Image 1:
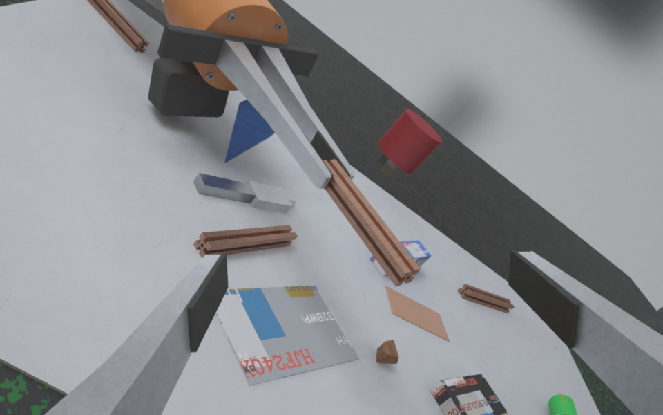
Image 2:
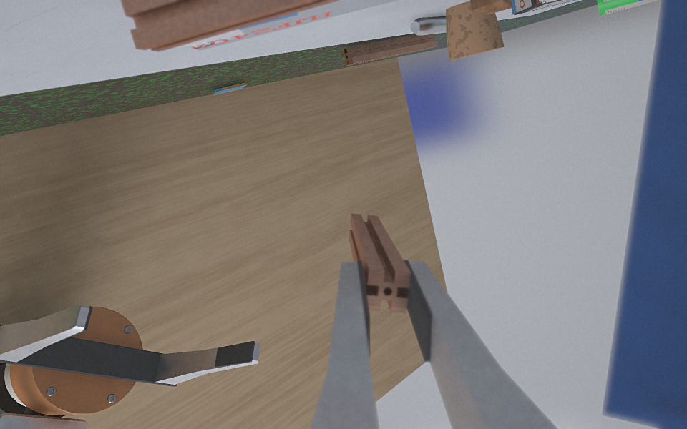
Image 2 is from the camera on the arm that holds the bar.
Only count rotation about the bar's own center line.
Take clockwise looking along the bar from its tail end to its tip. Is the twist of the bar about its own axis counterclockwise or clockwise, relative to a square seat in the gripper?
Clockwise
